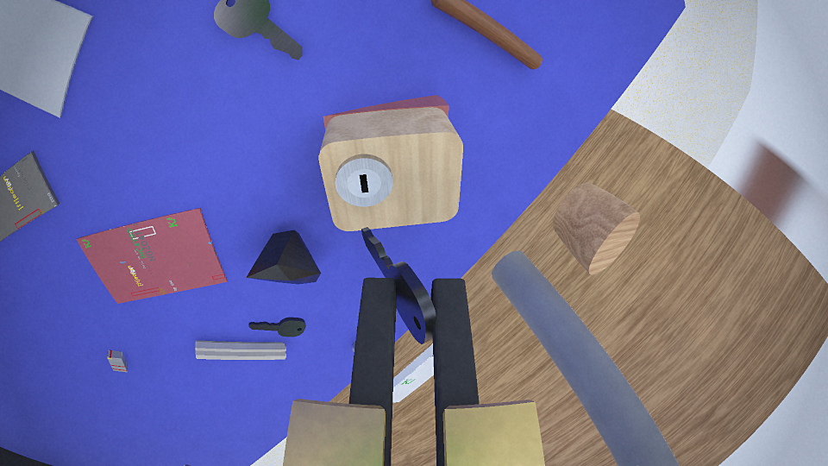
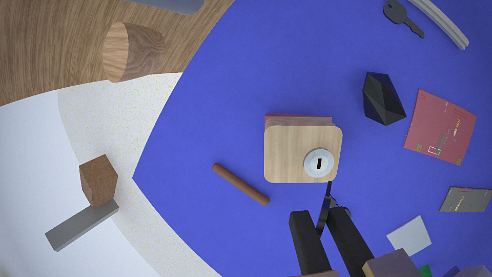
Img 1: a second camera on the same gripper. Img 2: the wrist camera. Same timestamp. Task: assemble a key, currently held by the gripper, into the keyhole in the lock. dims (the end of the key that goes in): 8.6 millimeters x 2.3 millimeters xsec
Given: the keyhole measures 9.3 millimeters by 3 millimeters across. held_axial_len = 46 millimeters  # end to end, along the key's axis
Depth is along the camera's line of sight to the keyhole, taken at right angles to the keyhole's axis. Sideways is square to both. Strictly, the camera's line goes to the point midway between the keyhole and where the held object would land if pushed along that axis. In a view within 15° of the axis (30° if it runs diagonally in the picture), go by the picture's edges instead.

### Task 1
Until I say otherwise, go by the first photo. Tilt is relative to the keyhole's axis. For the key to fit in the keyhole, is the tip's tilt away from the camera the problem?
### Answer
Yes

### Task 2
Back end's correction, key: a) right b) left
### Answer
b

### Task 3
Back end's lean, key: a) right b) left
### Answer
a

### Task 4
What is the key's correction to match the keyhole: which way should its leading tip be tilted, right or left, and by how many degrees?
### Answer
Right, 21 degrees
